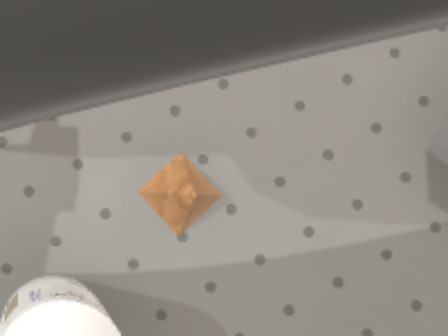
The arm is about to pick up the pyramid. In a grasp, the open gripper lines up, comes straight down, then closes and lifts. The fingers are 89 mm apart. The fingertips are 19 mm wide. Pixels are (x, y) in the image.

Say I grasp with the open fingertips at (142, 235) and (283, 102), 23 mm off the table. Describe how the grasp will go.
It's held firmly, and lifts cleanly.
